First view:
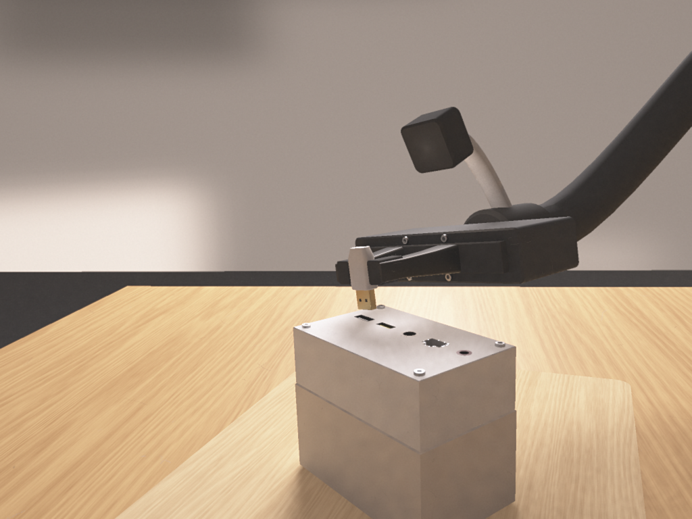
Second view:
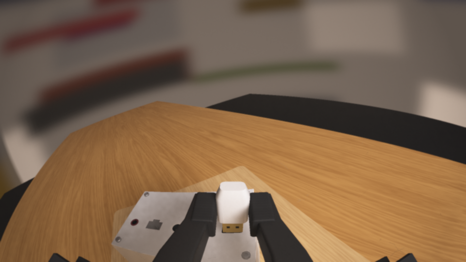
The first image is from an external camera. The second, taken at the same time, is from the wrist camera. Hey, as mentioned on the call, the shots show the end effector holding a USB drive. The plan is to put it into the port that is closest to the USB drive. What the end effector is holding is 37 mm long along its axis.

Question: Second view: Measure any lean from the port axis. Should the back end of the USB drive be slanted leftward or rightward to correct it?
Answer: It should be slanted leftward.
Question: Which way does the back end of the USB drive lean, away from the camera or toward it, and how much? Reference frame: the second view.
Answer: Toward the camera, 2 degrees.
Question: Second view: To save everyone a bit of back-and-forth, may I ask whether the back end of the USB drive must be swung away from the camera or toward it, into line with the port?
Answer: Away
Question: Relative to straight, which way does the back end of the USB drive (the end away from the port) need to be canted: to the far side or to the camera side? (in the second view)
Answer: Far side
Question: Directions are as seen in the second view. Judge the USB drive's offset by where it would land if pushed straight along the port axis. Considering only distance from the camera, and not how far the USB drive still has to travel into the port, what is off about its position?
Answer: It is too close to the camera
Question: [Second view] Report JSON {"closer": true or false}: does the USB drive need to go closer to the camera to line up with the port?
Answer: {"closer": false}
